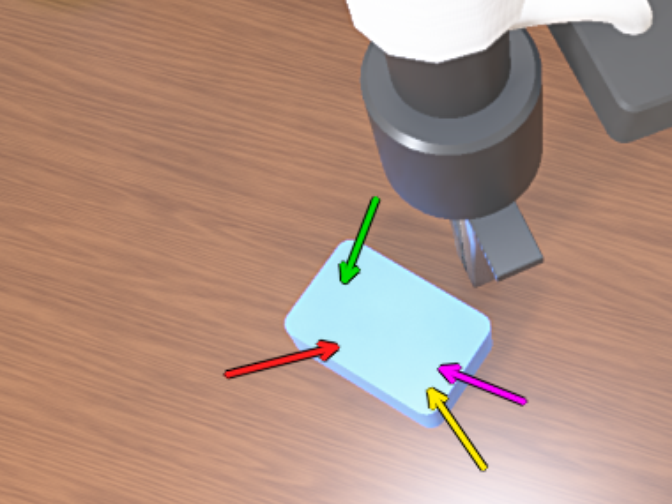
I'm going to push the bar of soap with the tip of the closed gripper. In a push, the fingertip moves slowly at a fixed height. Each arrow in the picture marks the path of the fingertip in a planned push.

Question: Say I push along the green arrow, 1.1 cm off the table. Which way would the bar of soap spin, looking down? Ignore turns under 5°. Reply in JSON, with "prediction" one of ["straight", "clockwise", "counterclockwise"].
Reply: {"prediction": "counterclockwise"}
